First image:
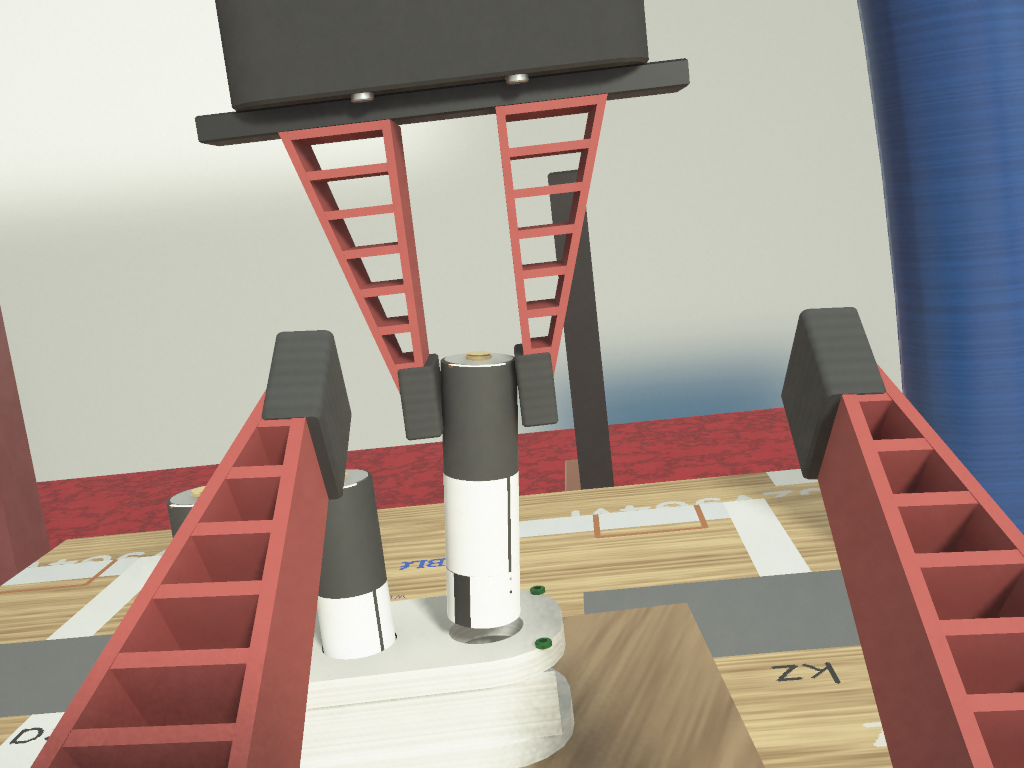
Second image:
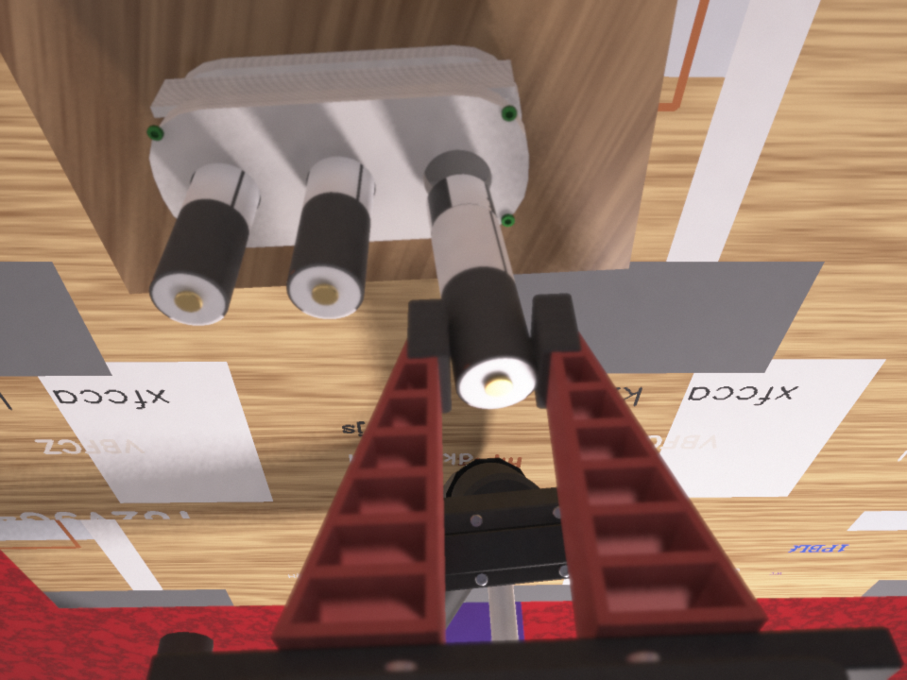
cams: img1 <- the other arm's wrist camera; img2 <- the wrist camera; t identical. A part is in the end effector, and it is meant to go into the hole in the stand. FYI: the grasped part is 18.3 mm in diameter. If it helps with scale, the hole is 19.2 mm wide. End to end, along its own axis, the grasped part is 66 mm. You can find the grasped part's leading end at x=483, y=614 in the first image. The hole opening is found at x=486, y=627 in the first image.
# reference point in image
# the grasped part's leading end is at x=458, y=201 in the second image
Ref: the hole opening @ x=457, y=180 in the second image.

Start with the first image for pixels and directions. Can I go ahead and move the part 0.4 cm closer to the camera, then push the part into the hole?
No. That move goes the wrong way. Tilt the part's tail end 6° left, pivoting on its tip. Move the part 0.4 cm farther from the camera. Then guide it straight in.
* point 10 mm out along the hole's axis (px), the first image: x=481, y=590
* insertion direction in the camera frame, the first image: [0.11, 0.98, 0.18]
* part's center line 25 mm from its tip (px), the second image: x=471, y=261
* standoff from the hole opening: 0.5 cm
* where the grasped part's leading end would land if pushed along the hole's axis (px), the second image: x=458, y=190
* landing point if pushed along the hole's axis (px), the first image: x=486, y=633
